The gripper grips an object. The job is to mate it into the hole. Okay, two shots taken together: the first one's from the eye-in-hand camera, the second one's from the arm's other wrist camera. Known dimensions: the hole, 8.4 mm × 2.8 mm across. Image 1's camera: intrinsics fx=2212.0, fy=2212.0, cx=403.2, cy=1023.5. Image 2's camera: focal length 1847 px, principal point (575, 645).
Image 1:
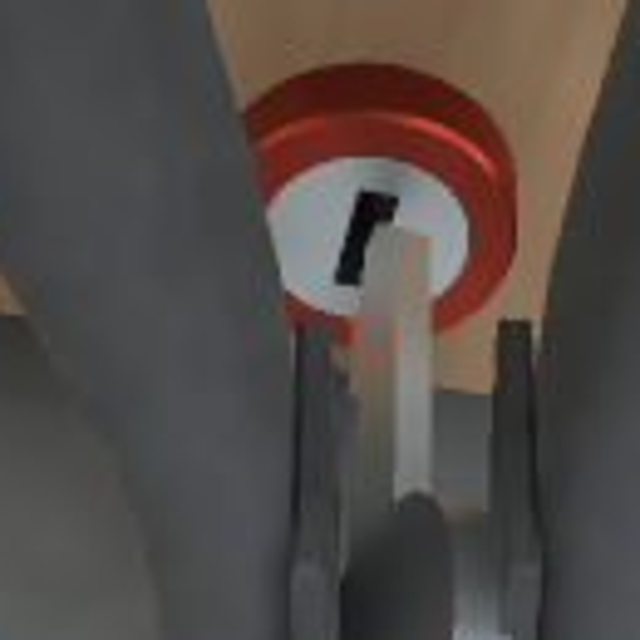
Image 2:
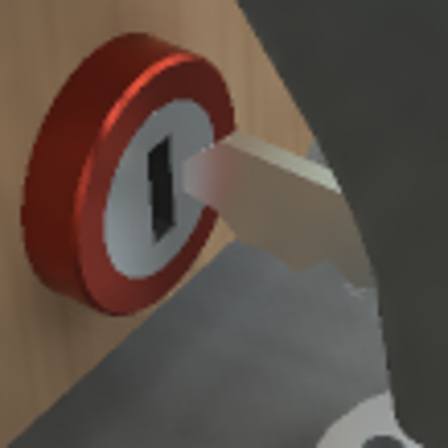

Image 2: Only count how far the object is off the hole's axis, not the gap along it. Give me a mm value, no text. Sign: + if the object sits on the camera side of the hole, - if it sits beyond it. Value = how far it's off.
0.7
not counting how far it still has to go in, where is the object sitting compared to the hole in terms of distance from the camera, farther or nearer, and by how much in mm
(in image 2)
nearer, 0.7 mm
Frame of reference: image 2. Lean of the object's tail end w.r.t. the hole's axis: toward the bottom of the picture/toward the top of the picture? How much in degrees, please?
0.3° down
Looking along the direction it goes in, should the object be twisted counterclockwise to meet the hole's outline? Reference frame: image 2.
Yes.
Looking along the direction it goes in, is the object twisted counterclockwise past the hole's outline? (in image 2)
No.
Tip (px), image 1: (388, 242)
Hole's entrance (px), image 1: (365, 240)
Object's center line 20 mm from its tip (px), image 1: (387, 474)
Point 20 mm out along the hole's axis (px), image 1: (365, 469)
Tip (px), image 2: (192, 169)
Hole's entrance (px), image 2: (161, 190)
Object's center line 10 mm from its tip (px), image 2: (305, 219)
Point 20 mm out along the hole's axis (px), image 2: (389, 289)
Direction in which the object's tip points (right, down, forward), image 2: [-0.88, -0.42, 0.22]
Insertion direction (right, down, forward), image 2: [-0.88, -0.42, 0.22]
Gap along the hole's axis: 2.2 mm
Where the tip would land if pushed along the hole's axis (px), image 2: (167, 159)
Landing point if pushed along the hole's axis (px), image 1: (388, 218)
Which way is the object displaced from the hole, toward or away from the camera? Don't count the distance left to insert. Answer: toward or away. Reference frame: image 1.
toward
